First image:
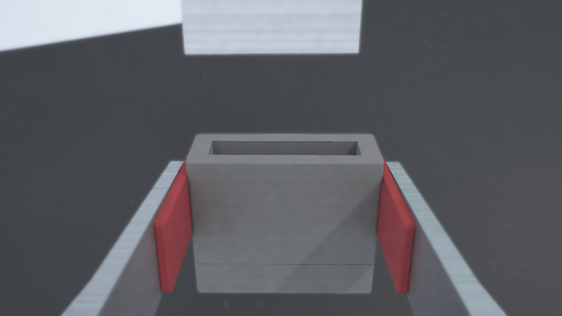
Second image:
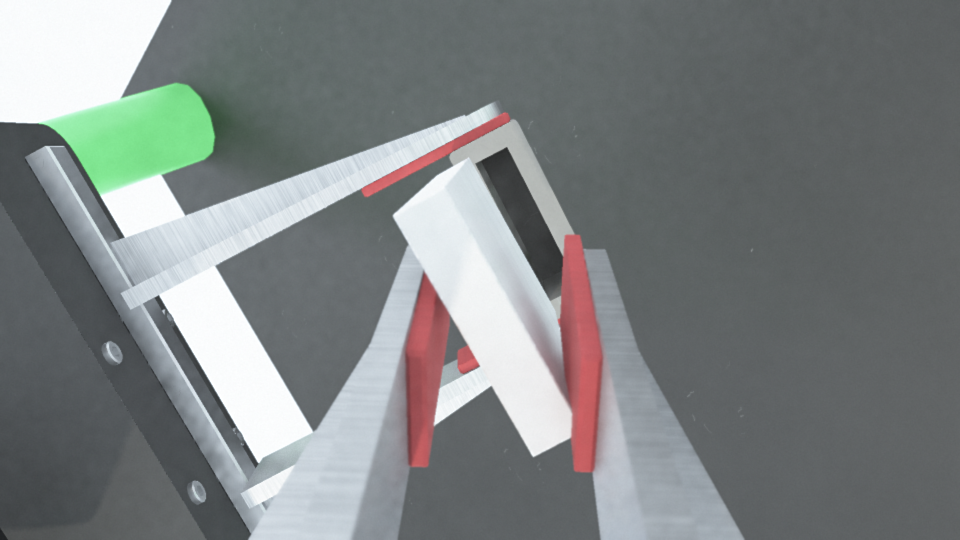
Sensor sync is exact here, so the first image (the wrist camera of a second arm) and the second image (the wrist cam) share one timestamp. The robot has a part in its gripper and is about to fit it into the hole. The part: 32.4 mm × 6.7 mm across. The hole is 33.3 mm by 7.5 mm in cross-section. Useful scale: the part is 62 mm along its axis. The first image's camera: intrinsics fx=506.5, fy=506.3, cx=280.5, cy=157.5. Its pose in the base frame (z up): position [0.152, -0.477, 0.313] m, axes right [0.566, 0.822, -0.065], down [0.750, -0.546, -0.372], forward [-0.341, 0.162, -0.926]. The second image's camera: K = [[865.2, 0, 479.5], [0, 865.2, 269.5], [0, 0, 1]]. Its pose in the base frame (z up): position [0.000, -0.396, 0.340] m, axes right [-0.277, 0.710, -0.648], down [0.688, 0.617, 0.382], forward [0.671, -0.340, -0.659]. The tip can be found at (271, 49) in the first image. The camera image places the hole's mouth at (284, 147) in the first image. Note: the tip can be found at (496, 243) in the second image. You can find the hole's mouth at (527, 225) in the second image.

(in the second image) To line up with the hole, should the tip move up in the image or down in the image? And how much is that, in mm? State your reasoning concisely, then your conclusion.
Tip at (496, 243), hole at (527, 225)
Gap along the axis ≈ 23.3 mm
Pushed straight in, it lands at (498, 227)
Its miss has a component of 1.4 px down in the image
Scale that way ≈ 4.72 px/mm
Offset = 1.4 / 4.72 = 0.3 mm
Final answer: up, 0.3 mm
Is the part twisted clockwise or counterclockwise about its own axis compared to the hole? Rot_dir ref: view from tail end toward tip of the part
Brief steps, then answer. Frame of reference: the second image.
Across its tip, its midline runs from (481, 252) to (512, 234)
Matched to the hole, that would run from (480, 251) to (513, 235)
So it's rolled about 2° counterclockwise
Final answer: counterclockwise
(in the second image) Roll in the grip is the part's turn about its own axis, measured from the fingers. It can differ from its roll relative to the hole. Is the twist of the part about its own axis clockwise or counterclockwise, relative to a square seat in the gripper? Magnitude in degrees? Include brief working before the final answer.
Across its tip, its midline runs from (481, 252) to (512, 234)
Square in the fingers, that would run from (478, 243) to (515, 244)
So it's rolled about 31° counterclockwise
Final answer: counterclockwise, 31°
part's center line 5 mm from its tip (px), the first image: (271, 23)
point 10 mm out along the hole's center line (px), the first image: (284, 105)
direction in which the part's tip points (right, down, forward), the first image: [0.00, 0.90, 0.43]
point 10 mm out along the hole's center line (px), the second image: (528, 232)
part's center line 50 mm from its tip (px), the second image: (491, 302)
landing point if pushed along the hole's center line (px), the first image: (272, 158)
